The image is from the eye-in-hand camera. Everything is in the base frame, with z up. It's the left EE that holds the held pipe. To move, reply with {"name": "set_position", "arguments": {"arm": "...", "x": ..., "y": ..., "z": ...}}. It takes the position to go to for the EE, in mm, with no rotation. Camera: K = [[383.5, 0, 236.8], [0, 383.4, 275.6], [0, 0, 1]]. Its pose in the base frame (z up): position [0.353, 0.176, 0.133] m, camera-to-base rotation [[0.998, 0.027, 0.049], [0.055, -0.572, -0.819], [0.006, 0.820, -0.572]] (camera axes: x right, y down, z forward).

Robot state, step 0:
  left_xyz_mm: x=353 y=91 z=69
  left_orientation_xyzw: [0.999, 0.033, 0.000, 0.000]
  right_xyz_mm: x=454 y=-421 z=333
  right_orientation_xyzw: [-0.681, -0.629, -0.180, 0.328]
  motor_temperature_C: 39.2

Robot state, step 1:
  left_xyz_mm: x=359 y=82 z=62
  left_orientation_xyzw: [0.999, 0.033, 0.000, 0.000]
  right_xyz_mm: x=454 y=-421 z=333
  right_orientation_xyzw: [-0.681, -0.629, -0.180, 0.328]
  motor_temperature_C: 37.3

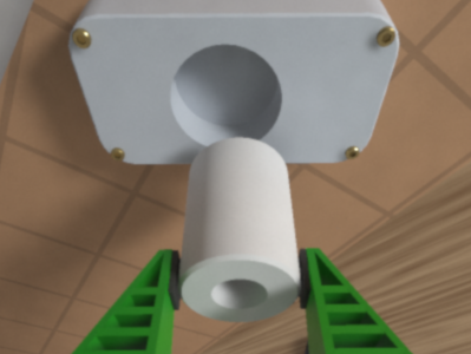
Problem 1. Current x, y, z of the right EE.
x=454 y=-421 z=333
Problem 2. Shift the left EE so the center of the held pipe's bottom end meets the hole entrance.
{"name": "set_position", "arguments": {"arm": "left", "x": 354, "y": 106, "z": 54}}
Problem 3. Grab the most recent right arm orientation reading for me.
[-0.681, -0.629, -0.180, 0.328]
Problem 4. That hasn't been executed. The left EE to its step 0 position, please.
{"name": "set_position", "arguments": {"arm": "left", "x": 353, "y": 91, "z": 69}}
